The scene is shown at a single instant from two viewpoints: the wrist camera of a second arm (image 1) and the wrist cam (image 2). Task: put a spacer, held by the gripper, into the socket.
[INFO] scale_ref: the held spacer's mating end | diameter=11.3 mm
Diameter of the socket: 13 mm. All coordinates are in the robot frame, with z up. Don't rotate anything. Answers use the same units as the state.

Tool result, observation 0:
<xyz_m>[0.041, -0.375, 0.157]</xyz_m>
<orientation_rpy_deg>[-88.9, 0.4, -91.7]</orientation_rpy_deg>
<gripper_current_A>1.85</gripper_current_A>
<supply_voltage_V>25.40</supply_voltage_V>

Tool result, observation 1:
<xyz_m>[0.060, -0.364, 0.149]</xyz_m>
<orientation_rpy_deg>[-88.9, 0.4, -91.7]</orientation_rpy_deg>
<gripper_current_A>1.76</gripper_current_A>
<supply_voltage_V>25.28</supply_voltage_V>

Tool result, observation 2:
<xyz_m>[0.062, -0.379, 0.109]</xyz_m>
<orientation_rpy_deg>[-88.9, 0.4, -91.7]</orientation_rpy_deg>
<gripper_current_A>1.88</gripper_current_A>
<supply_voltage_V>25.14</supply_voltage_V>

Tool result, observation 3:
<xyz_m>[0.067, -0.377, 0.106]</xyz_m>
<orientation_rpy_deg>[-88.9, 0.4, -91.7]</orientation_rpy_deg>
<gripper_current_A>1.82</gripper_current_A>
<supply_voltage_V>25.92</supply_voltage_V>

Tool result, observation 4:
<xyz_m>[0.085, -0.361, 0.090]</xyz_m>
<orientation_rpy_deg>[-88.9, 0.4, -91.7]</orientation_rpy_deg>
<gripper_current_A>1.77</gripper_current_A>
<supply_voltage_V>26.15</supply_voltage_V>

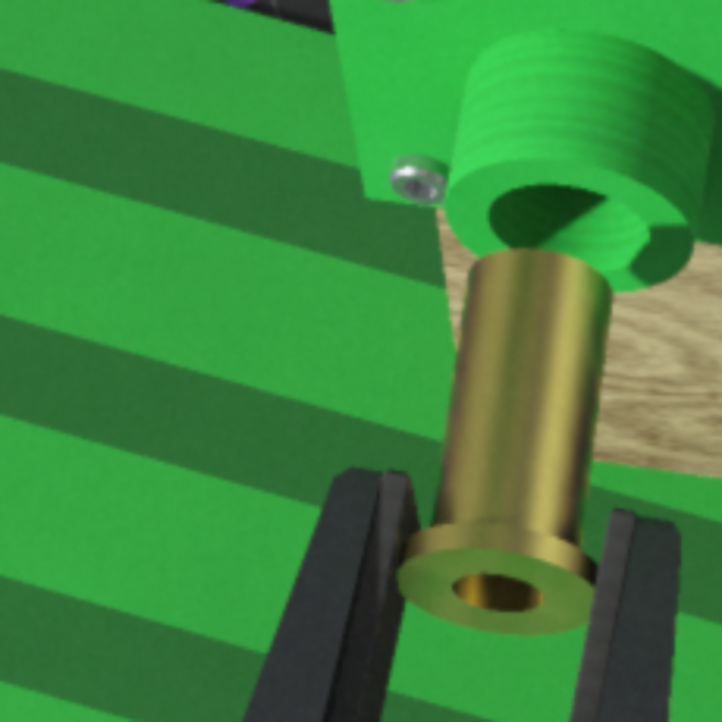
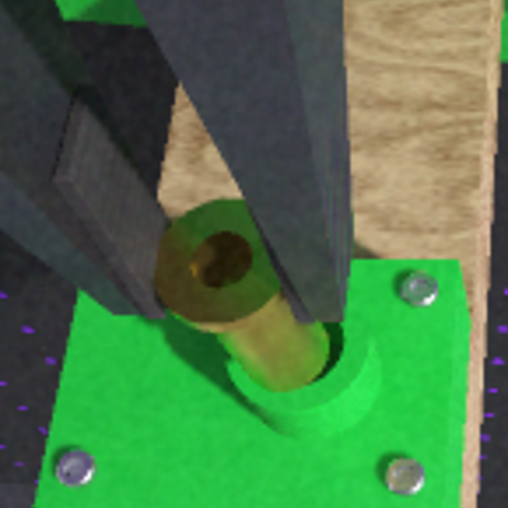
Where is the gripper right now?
[0.085, -0.361, 0.090]

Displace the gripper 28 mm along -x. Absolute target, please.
[0.057, -0.361, 0.090]
